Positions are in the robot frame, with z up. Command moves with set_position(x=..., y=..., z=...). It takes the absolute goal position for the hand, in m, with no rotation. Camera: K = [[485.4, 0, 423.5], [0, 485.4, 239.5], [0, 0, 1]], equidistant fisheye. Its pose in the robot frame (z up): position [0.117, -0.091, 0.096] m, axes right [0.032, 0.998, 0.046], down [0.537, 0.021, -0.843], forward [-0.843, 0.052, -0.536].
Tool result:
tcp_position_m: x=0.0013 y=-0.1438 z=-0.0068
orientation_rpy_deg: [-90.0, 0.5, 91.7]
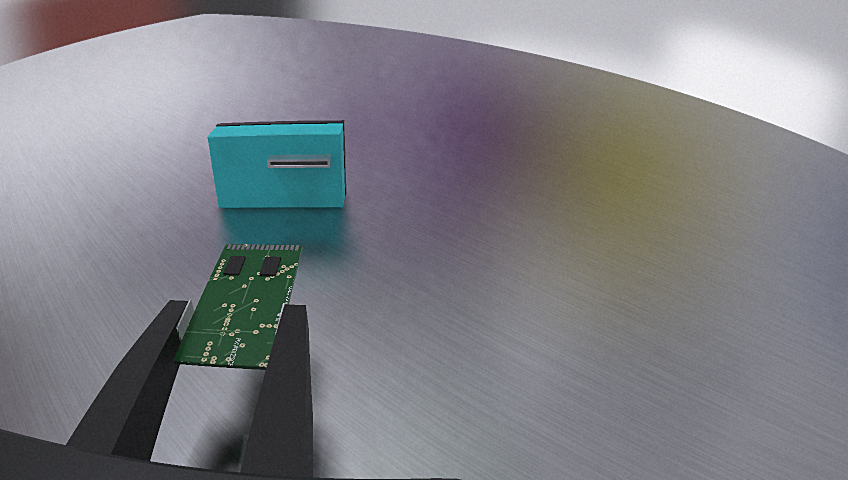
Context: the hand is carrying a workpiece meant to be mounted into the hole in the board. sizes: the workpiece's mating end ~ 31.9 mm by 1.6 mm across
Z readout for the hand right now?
-0.0068

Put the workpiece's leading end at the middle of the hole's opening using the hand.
set_position(x=-0.0838, y=-0.1463, z=-0.0086)
